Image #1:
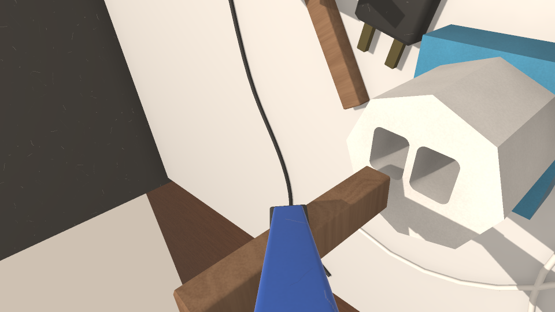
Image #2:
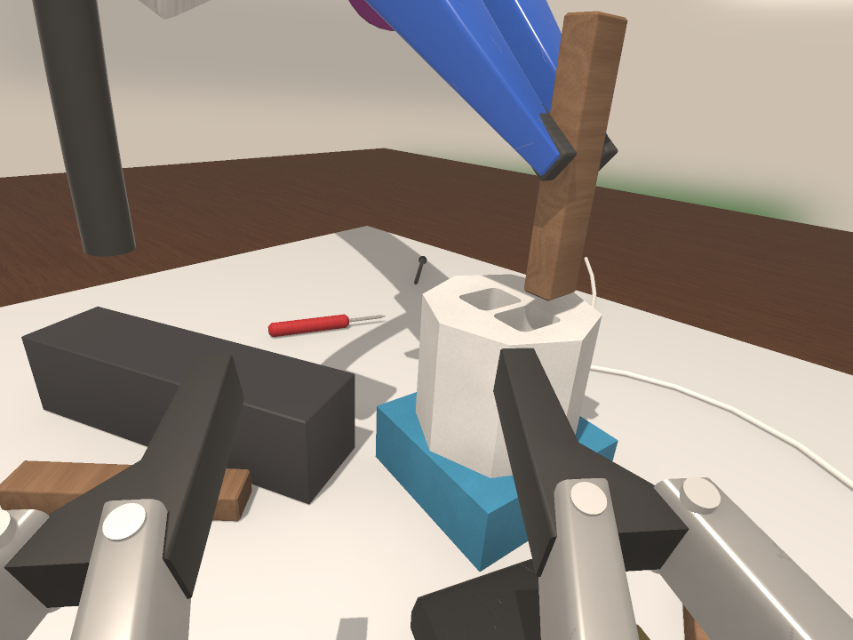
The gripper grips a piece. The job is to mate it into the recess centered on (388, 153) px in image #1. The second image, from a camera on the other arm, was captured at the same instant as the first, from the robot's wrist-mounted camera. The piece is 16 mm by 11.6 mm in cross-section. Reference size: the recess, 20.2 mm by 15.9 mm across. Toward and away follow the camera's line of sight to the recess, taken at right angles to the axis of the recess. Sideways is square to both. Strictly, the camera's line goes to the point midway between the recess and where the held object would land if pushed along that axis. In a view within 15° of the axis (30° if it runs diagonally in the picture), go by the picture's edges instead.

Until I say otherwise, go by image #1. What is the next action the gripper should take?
Turn the piece 4 degrees clockwise, as seen from its rear end. Shift the piece 8.0 mm toward the top of the picture and 8.8 mm toward the viewer. Then guide it straight in.
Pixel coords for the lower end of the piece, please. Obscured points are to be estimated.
x=377, y=186
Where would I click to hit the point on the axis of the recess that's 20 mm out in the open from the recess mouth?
x=356, y=174
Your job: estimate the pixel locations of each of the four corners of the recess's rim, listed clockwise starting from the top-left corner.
x=375, y=124, x=411, y=140, x=401, y=182, x=368, y=165
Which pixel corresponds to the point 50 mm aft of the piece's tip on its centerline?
x=284, y=252
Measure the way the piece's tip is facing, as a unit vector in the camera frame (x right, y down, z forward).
[0.76, -0.39, 0.52]
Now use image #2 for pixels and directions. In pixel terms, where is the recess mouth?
x=527, y=317
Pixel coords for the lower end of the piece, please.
x=549, y=292
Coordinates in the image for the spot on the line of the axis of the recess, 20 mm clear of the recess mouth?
x=535, y=263
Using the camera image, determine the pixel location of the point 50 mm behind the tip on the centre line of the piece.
x=574, y=145
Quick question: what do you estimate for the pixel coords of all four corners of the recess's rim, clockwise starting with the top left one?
x=490, y=315, x=530, y=304, x=564, y=320, x=523, y=333
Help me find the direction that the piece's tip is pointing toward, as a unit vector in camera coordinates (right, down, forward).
[-0.06, 0.91, 0.42]
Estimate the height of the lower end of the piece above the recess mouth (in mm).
6.7 mm
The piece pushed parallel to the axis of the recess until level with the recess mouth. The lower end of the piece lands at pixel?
x=546, y=309
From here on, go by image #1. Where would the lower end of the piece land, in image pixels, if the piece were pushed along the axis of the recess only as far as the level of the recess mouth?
x=387, y=179
